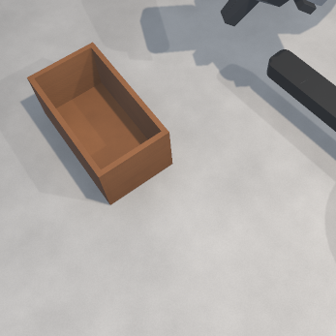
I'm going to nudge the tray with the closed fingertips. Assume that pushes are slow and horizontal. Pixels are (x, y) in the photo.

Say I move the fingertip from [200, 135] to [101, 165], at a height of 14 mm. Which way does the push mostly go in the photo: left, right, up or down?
left

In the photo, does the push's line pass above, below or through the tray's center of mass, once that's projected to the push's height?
Below it

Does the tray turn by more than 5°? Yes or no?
Yes
